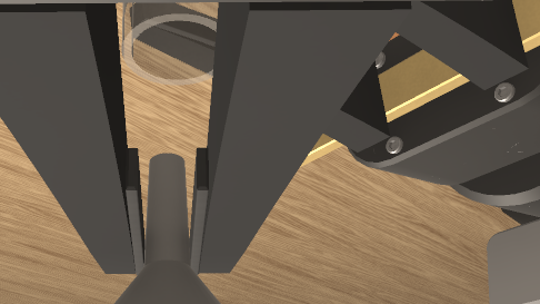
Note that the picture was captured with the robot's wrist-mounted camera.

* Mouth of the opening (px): (178, 52)
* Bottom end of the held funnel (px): (167, 162)
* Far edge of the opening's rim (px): (178, 79)
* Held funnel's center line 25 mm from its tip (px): (167, 283)
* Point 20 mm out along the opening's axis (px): (178, 142)
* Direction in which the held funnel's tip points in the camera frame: [0.00, -0.94, 0.33]

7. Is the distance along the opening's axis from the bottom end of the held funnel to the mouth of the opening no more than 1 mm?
No
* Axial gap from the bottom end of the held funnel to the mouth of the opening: 2.19 cm

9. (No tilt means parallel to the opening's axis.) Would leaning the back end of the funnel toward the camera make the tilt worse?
Yes

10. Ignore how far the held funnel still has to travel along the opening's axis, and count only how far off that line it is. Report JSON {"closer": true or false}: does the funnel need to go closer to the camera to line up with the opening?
{"closer": true}
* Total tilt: 2°
